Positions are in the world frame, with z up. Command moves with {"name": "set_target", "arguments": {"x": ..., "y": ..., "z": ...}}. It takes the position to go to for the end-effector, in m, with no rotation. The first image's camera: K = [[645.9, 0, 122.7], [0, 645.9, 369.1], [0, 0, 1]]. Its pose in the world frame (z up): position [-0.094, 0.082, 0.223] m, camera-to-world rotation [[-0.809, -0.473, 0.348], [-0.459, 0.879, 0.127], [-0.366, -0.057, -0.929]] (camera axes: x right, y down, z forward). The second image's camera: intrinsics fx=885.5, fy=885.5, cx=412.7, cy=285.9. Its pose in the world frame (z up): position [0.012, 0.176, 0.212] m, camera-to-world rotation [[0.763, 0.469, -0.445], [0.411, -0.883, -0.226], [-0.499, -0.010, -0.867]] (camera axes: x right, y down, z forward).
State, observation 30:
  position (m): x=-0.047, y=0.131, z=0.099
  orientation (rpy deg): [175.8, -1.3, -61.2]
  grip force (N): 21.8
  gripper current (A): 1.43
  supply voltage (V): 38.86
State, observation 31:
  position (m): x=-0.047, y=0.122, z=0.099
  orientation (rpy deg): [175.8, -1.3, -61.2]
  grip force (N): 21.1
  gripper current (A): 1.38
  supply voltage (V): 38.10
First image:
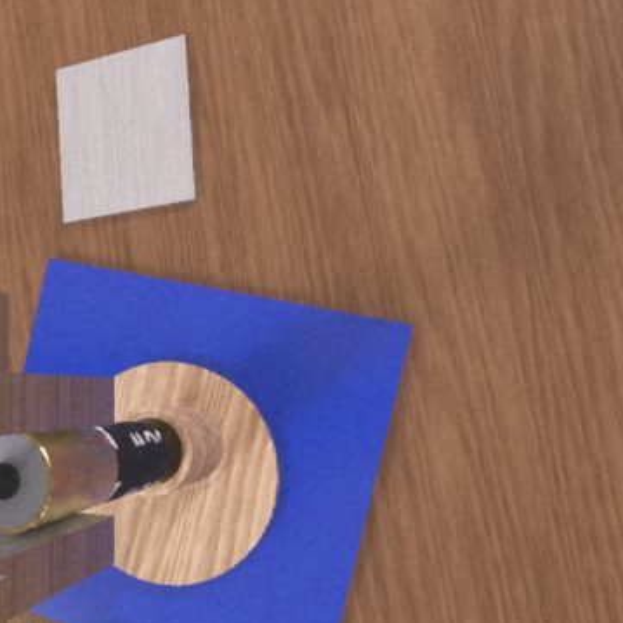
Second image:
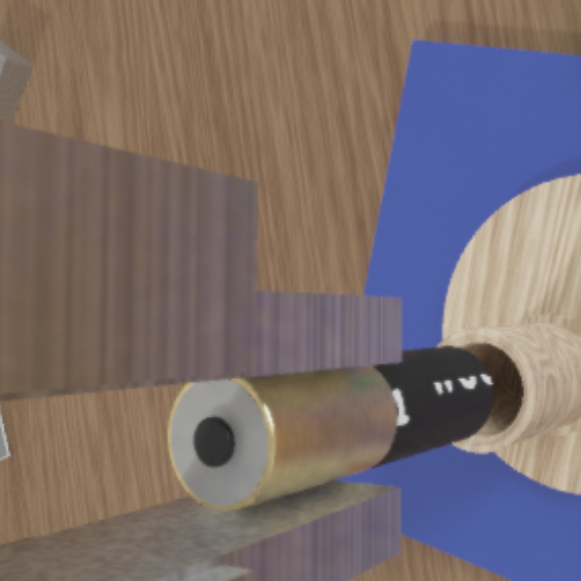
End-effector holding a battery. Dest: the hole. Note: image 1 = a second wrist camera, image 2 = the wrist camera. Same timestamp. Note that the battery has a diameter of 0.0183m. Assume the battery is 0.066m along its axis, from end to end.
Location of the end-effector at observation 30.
x=-0.047, y=0.131, z=0.099
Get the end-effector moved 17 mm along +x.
{"name": "set_target", "arguments": {"x": -0.030, "y": 0.122, "z": 0.099}}
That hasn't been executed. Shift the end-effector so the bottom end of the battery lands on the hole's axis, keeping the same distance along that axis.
{"name": "set_target", "arguments": {"x": -0.047, "y": 0.122, "z": 0.099}}
